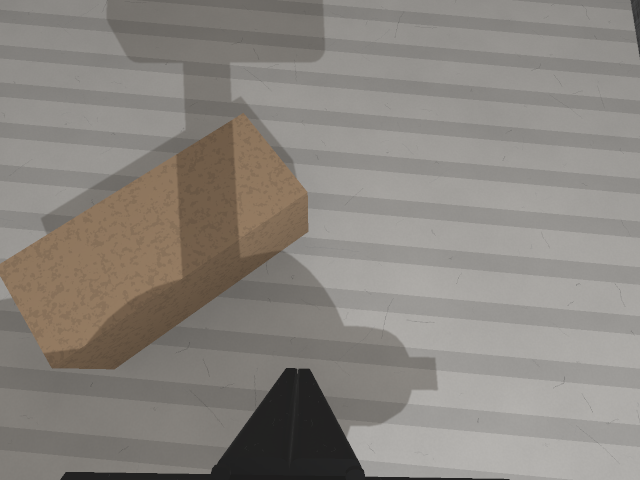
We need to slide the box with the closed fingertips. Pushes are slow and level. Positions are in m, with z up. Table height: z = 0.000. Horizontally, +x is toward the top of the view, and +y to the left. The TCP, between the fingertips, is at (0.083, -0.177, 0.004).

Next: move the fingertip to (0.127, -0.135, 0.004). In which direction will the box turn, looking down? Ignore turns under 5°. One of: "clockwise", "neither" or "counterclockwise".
neither

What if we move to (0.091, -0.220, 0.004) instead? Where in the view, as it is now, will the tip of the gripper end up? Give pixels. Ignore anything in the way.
(403, 354)
